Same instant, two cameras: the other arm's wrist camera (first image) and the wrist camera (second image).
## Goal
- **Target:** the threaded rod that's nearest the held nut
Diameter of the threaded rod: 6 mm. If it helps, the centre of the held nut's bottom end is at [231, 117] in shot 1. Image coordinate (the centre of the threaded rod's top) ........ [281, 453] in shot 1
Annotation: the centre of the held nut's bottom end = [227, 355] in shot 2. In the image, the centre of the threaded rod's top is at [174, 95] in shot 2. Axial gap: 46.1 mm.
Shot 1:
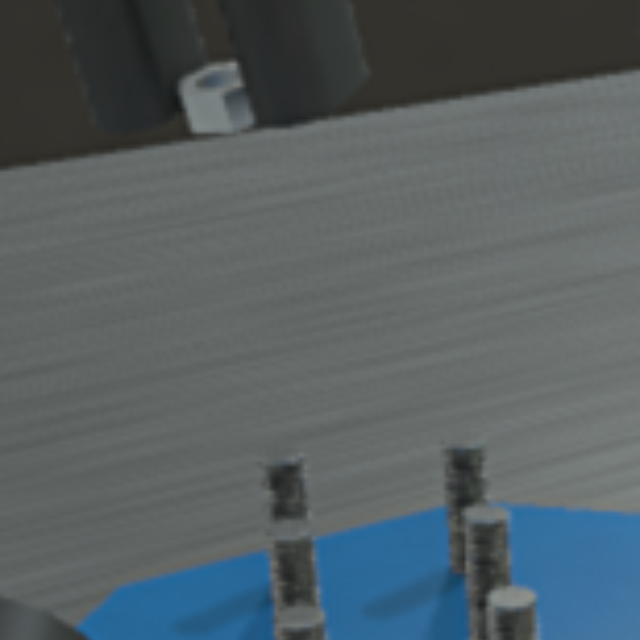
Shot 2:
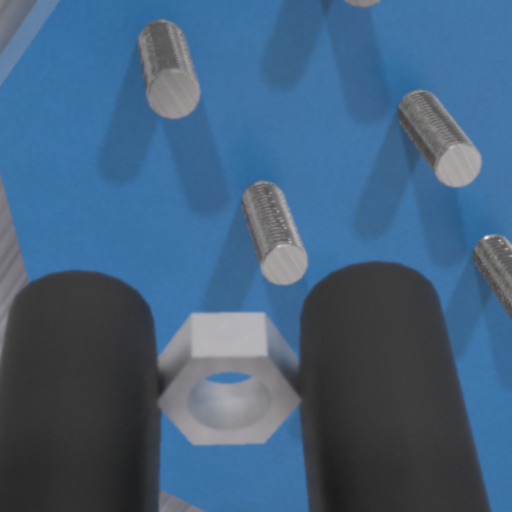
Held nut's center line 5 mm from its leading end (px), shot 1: [220, 79]
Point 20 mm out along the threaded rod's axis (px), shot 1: [268, 310]
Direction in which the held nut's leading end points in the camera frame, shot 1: [0.14, 0.81, 0.58]
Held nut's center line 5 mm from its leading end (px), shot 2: [229, 401]
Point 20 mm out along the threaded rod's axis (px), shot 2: [191, 167]
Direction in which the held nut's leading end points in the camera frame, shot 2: [-0.08, -0.66, 0.74]
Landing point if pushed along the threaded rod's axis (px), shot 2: [178, 136]
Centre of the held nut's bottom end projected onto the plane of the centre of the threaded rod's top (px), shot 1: [266, 466]
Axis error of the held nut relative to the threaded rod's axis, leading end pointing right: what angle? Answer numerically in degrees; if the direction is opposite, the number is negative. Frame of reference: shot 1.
+10
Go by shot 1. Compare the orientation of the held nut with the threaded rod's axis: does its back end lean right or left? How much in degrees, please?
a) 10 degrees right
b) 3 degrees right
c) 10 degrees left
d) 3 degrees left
c
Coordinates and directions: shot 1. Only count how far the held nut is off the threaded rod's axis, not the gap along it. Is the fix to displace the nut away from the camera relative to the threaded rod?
Yes
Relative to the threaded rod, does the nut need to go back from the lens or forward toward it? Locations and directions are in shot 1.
Back from the lens, 4.4 mm.
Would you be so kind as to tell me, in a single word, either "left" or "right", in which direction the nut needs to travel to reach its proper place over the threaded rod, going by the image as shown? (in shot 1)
right
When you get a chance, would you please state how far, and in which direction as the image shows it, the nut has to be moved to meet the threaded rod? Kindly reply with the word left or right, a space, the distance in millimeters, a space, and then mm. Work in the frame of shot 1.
right 2.2 mm
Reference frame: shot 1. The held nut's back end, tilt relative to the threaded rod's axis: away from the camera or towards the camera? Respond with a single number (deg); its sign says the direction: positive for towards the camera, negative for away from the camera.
+7
